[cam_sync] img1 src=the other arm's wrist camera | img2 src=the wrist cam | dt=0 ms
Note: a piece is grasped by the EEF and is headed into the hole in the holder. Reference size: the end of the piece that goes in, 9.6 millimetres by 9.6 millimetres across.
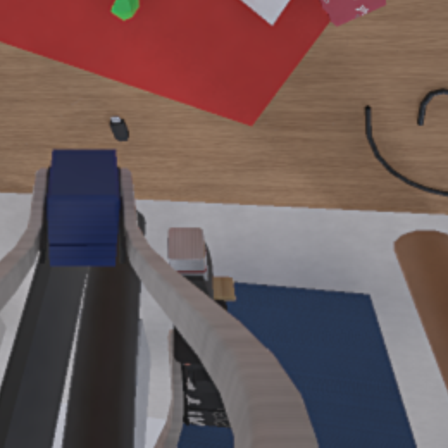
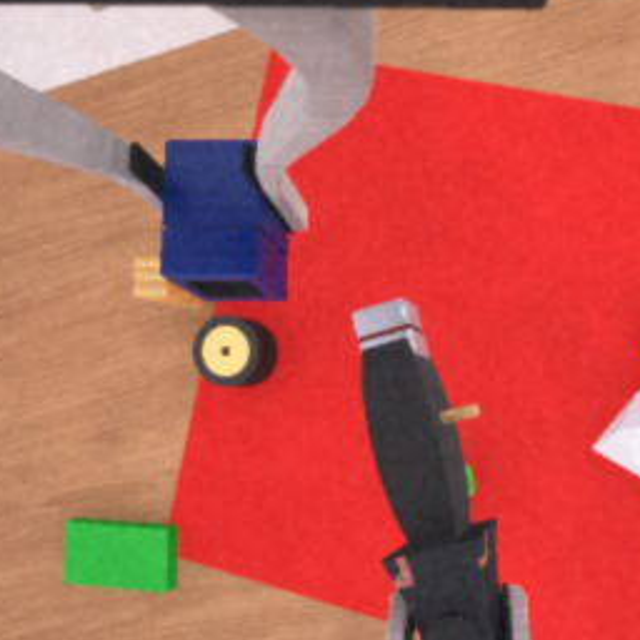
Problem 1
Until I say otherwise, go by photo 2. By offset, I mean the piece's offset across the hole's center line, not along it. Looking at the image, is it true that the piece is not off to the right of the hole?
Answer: No
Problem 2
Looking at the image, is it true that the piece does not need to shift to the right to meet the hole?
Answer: Yes
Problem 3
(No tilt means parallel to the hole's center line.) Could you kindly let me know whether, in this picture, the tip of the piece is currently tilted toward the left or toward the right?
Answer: The tip is tilted toward the left.
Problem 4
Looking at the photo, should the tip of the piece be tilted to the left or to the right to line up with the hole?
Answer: To the right.
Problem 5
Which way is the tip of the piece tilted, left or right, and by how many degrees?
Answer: Left, 14 degrees
